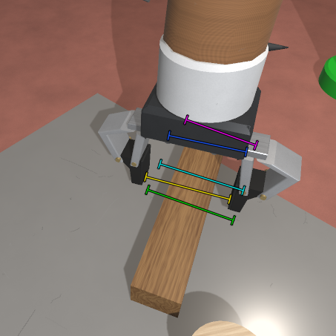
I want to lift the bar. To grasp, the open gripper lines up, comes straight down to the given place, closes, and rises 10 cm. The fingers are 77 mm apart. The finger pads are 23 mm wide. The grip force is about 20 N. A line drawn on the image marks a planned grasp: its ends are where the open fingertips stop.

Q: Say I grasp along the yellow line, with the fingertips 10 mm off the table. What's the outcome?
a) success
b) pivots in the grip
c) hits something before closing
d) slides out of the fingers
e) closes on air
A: a
